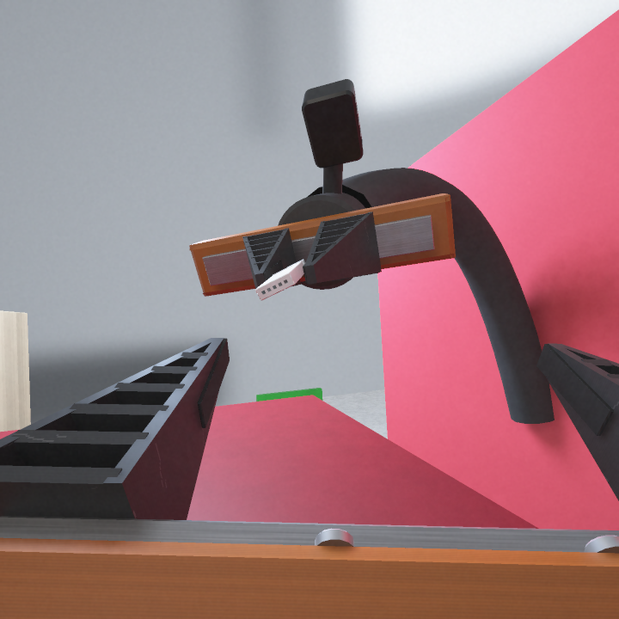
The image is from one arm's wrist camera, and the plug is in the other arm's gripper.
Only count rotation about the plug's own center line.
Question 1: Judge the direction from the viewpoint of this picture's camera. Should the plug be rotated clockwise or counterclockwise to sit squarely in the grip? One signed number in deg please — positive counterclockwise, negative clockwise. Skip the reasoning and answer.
-16
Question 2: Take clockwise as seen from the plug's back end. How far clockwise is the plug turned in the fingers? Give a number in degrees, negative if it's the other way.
16
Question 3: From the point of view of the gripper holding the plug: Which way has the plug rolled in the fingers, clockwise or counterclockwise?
clockwise
